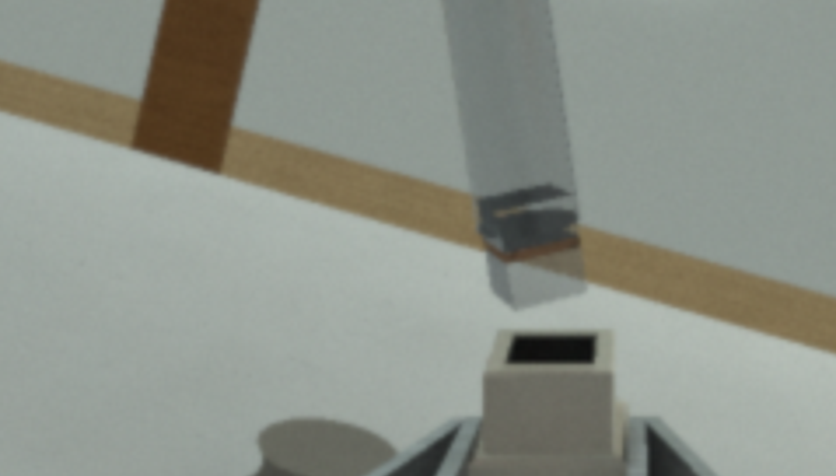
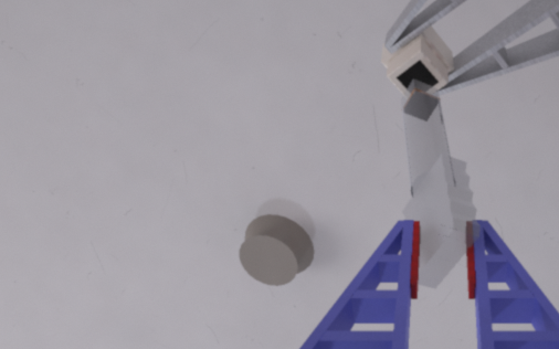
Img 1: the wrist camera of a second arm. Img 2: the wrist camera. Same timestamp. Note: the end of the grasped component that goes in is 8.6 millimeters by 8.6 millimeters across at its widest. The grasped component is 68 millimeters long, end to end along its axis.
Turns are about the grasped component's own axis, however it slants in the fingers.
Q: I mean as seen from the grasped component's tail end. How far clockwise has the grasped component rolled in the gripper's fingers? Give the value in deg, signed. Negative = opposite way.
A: 29

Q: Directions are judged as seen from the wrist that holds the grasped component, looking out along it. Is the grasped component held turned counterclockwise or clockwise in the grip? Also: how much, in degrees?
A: Clockwise, 29°

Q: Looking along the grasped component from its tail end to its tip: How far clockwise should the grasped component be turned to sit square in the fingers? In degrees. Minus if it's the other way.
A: -29

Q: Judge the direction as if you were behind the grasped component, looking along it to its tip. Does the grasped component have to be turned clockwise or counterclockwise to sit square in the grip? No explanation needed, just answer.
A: Counterclockwise
